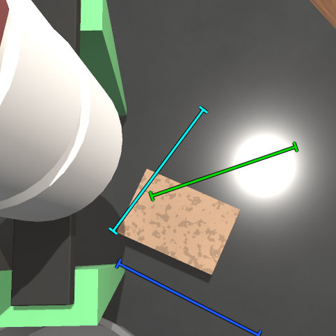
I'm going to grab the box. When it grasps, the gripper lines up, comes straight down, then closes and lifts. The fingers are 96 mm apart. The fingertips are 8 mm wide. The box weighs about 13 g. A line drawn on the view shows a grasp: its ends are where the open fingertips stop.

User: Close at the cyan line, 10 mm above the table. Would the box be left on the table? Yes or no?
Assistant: Yes
